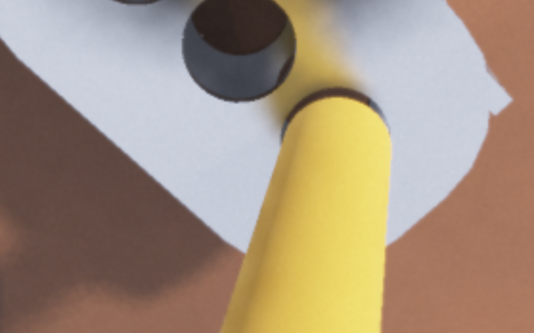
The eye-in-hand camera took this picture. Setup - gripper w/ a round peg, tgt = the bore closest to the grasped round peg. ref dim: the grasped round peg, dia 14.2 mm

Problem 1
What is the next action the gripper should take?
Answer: Tilt the round peg's back end 8 deg to the right and 2 deg further from the camera, pivoting on its tip. Then guide it straight in.

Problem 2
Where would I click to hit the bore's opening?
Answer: (335, 141)

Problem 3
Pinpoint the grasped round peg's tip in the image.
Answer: (336, 150)

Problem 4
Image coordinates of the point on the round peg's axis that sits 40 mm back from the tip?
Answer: (309, 294)

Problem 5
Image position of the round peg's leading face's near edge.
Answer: (325, 98)

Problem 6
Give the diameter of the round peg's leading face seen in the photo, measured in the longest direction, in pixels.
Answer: 109 px

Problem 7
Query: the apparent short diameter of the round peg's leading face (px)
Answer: 102 px

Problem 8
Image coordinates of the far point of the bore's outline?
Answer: (345, 190)

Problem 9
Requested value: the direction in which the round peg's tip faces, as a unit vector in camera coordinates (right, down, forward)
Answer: [0.14, -0.48, 0.87]

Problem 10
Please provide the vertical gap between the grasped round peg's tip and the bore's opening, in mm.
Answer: 3.7 mm

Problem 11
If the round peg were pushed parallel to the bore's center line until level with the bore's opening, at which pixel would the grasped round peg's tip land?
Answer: (334, 140)

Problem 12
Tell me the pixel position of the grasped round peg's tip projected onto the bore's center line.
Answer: (337, 150)
